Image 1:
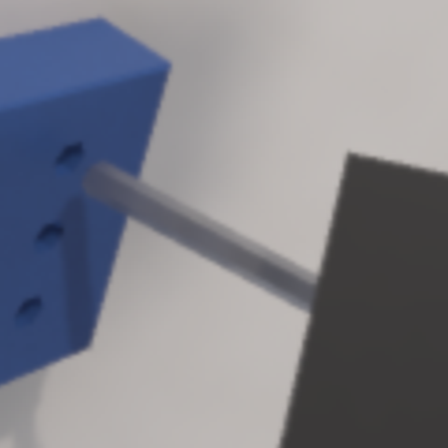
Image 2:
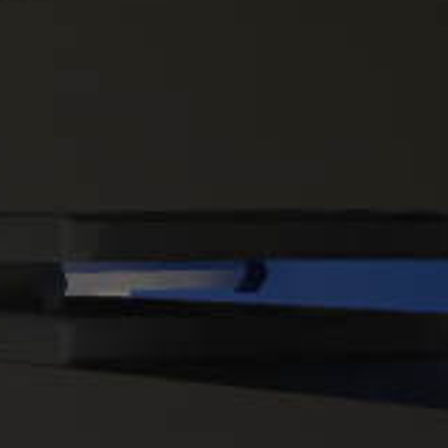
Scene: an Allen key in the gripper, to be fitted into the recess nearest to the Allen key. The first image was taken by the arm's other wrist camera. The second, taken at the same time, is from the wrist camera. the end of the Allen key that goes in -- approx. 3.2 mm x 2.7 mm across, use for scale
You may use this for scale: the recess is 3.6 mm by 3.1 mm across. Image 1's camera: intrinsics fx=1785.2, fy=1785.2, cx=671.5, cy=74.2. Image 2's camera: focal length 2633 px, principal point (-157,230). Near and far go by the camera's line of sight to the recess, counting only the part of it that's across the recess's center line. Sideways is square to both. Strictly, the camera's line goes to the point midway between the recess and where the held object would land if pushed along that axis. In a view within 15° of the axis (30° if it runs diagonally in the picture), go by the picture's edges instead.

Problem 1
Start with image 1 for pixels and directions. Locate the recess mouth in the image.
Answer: (69,159)
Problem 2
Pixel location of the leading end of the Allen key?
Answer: (93,176)
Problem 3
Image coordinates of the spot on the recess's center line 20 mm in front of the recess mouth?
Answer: (237,275)
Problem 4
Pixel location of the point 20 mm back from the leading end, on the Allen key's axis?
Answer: (273,273)
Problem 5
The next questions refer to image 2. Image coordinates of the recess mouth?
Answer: (247,272)
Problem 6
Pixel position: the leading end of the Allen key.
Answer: (230,268)
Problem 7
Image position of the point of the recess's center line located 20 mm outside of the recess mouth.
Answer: (121,250)
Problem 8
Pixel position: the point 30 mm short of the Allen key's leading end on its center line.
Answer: (12,274)
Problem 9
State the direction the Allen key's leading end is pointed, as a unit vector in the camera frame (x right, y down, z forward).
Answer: [0.60, 0.00, 0.80]
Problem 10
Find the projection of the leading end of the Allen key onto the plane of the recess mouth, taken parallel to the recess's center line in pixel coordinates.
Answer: (247,271)
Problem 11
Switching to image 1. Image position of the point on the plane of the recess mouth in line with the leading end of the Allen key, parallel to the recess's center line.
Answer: (69,160)
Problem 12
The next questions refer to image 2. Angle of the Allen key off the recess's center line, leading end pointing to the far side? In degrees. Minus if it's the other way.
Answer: -1
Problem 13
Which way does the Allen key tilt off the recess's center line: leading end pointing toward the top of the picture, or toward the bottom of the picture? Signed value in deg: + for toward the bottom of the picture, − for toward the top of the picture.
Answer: -5
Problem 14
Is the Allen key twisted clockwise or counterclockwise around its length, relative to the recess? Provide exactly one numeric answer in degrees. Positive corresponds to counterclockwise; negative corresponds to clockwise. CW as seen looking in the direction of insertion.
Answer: 1
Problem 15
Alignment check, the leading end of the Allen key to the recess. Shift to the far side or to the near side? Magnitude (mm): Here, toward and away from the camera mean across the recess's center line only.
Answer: Near side, 0.1 mm
